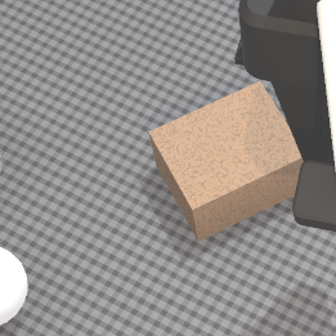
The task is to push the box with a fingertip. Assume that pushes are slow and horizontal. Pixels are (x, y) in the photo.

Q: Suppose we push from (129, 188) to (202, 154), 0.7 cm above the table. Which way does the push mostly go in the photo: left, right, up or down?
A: right

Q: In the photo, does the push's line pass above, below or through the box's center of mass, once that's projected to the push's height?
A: Above it

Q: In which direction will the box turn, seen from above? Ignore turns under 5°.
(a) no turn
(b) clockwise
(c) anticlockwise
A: b
